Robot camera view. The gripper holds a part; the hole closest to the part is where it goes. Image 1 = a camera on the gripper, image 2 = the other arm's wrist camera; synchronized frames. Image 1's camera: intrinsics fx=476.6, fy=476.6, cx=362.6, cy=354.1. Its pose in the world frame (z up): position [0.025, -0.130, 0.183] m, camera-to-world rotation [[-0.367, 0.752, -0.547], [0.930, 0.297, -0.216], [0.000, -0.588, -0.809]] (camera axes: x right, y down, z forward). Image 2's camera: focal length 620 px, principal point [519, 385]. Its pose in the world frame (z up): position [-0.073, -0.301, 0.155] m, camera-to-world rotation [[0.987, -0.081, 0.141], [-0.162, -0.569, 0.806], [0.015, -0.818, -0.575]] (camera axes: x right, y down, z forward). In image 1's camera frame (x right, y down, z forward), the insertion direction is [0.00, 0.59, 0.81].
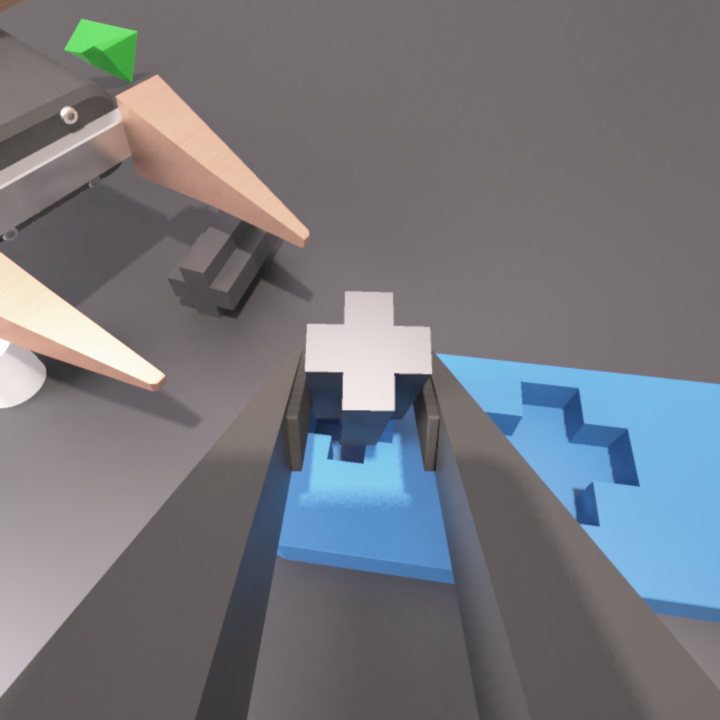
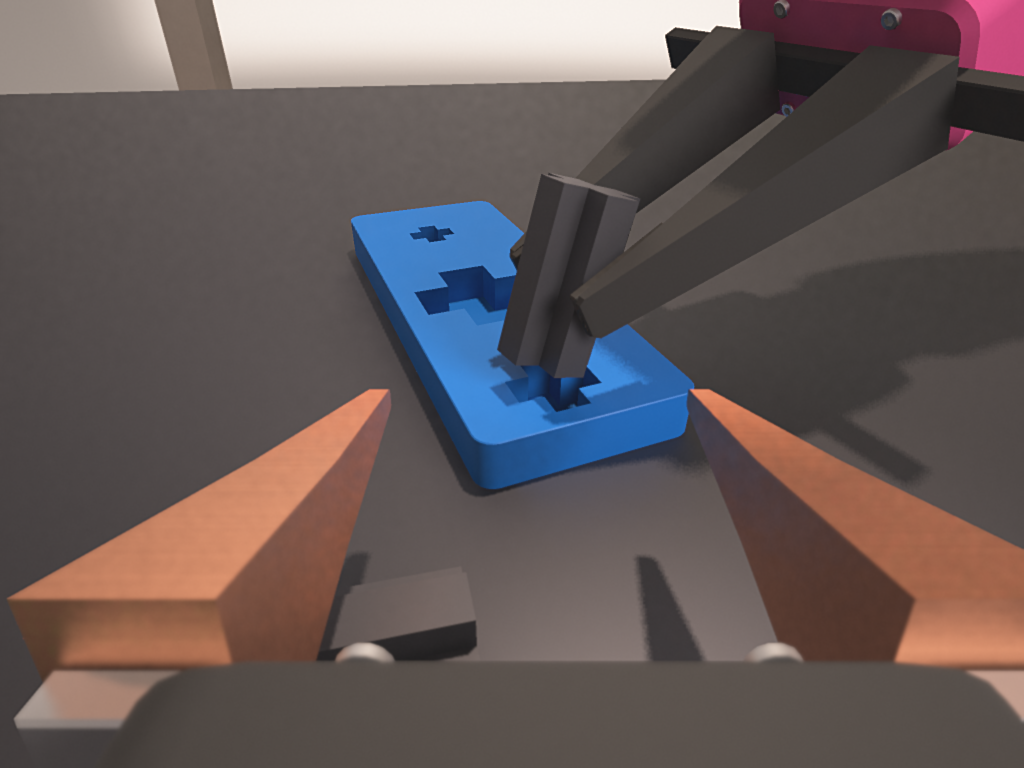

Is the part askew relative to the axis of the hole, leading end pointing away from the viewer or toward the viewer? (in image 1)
away
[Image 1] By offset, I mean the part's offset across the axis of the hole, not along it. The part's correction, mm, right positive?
-2.3 mm
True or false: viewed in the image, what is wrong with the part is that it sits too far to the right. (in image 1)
True
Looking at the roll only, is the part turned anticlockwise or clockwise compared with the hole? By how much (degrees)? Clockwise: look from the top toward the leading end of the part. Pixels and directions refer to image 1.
anticlockwise, 8 degrees
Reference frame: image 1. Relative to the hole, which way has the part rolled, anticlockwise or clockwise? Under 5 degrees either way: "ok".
anticlockwise
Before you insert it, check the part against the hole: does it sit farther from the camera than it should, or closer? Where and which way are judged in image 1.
Farther
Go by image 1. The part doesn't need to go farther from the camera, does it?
No, it doesn't.
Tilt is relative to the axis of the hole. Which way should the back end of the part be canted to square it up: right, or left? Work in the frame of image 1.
It should be canted left.
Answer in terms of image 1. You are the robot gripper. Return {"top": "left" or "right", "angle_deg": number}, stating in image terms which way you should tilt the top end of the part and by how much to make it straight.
{"top": "left", "angle_deg": 2}
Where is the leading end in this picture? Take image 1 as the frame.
[359, 402]
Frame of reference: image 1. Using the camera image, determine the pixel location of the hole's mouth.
[351, 422]
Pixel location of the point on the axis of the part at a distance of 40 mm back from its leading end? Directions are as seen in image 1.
[366, 360]
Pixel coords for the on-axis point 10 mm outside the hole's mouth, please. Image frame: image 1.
[351, 405]
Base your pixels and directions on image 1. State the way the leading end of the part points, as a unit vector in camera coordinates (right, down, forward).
[-0.05, 0.32, 0.95]
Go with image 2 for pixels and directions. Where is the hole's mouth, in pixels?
[553, 382]
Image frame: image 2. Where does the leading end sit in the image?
[543, 357]
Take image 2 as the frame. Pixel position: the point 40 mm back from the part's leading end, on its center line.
[583, 216]
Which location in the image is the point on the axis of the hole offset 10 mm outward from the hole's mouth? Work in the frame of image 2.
[555, 353]
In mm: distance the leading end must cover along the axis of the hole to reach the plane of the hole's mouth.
8.0 mm
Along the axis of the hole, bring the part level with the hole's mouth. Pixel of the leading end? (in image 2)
[542, 380]
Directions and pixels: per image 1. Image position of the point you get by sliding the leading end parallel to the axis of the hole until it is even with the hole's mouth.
[359, 415]
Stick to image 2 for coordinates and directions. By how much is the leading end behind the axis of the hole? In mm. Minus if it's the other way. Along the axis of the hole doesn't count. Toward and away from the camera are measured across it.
+0.5
